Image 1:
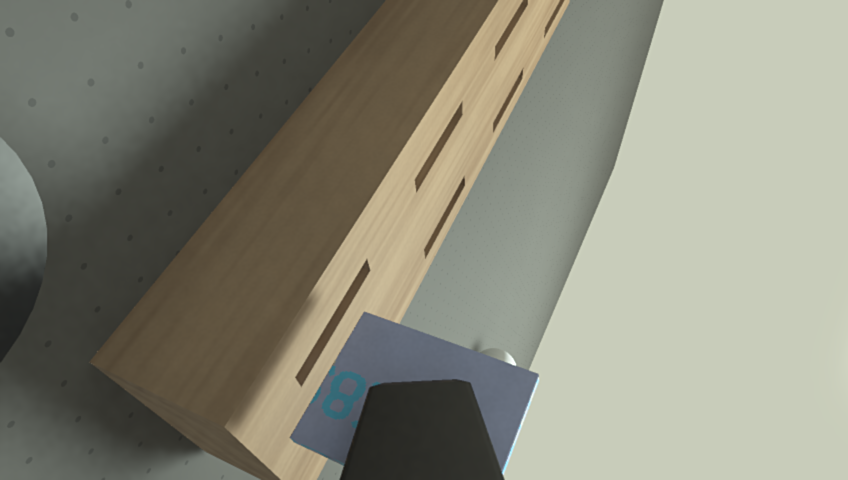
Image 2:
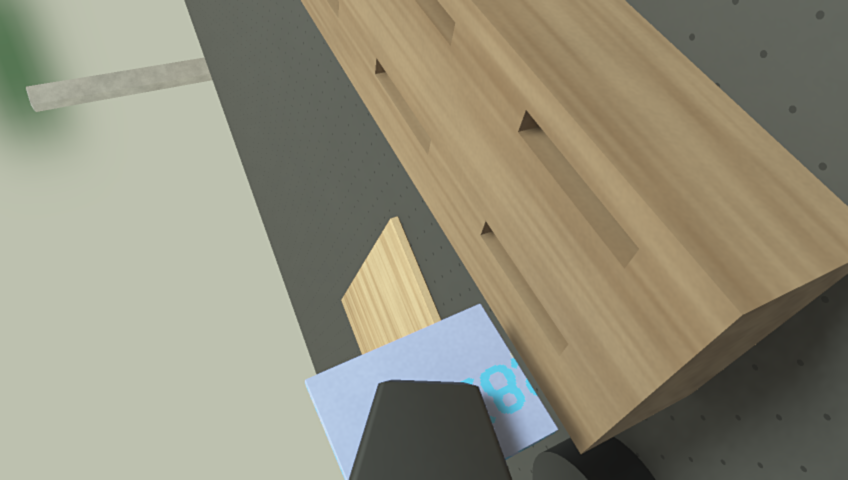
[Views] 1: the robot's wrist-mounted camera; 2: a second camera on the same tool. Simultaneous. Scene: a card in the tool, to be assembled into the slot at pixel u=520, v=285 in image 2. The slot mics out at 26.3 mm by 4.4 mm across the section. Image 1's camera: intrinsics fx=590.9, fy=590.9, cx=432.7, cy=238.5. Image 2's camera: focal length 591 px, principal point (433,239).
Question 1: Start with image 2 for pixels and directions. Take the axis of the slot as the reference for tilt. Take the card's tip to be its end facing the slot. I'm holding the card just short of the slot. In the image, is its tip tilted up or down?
Up
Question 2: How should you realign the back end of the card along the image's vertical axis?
Tilt it up
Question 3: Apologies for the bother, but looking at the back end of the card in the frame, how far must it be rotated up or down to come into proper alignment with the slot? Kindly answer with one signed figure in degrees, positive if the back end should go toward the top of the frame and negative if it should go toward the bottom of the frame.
+2°
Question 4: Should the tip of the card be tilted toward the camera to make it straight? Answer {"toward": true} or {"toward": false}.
{"toward": false}
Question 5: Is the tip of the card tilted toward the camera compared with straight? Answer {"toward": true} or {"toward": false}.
{"toward": true}
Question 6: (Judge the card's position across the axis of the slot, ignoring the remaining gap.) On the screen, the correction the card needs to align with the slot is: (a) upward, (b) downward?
(a) upward
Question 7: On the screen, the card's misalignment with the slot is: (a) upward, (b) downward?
(b) downward
